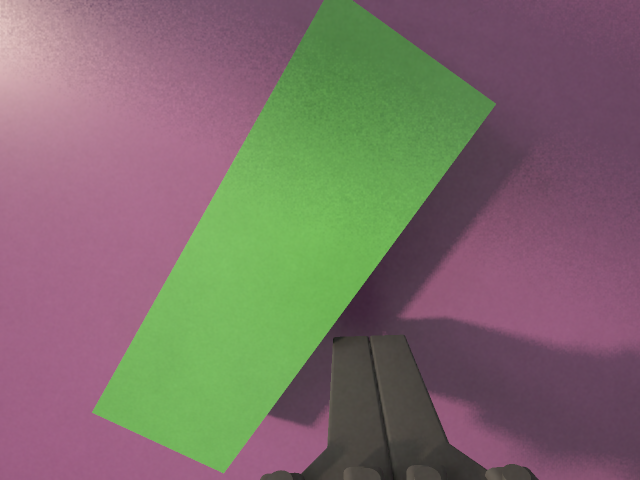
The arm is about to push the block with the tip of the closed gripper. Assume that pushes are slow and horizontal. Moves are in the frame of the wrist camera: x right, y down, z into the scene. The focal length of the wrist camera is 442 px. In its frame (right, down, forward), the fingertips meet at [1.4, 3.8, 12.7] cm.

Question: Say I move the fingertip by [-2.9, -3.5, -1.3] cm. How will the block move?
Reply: It slides along with almost no turn.
